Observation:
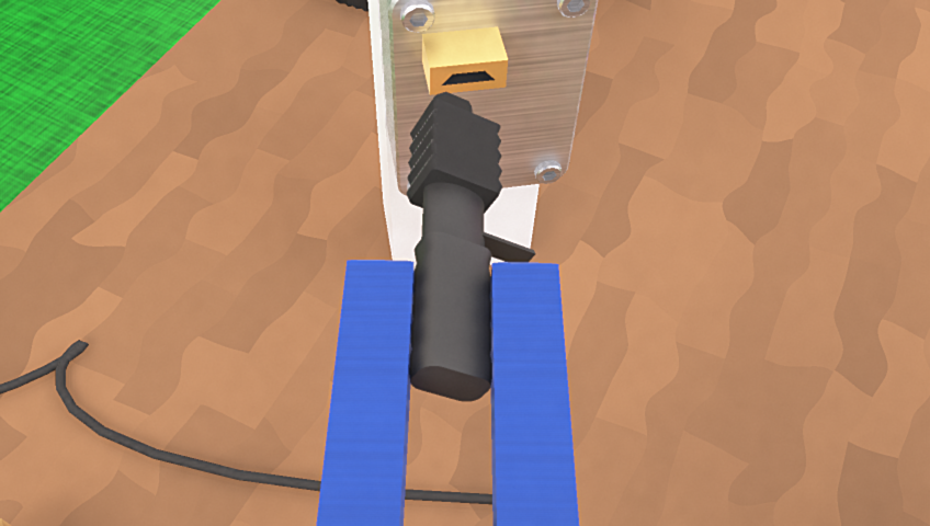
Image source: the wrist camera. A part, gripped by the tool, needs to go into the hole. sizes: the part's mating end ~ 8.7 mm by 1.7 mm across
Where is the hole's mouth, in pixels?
(468, 77)
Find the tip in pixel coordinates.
(455, 98)
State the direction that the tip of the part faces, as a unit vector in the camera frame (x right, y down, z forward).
[0.01, -0.78, 0.63]
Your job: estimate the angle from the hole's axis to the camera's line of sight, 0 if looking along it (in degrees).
43°
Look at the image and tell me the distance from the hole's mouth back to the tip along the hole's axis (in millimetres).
6 mm
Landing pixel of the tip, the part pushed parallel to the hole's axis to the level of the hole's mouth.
(450, 79)
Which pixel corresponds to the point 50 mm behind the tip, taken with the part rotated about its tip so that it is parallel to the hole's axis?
(510, 317)
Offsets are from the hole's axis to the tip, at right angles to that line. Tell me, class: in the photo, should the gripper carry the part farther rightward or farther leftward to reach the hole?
It should carry it farther rightward.
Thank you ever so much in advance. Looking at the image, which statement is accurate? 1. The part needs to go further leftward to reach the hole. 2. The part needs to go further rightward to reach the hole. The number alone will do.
2
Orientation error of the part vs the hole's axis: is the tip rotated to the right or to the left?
Right
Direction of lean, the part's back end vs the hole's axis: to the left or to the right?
Left
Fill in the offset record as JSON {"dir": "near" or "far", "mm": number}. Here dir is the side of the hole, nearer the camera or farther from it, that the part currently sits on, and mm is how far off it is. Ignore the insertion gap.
{"dir": "near", "mm": 1}
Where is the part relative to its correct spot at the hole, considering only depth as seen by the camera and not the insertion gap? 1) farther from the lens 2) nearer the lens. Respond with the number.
2
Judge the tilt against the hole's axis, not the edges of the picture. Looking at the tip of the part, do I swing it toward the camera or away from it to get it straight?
Toward
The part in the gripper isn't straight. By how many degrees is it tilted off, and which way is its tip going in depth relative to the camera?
5°, tip away from the camera
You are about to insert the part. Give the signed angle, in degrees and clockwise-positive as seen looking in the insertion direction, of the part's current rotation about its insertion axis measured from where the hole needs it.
+27°
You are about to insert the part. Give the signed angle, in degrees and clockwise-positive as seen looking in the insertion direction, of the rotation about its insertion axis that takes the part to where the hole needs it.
-27°
